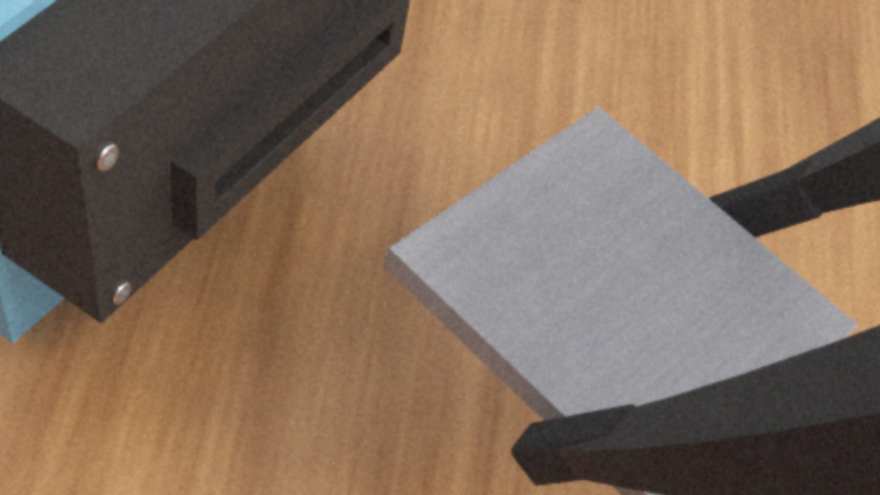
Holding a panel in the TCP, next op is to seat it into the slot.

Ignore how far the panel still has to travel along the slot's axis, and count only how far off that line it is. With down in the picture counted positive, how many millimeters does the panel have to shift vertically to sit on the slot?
5.8 mm

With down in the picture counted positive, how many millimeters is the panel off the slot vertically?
-5.8 mm

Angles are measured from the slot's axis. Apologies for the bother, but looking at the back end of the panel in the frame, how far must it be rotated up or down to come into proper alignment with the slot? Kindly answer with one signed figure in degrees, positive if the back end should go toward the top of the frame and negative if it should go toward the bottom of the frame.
+11°

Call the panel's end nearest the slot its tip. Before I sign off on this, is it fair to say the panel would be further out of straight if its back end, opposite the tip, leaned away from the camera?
No

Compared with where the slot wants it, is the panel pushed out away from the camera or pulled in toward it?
Pulled in

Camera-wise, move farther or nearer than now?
Farther
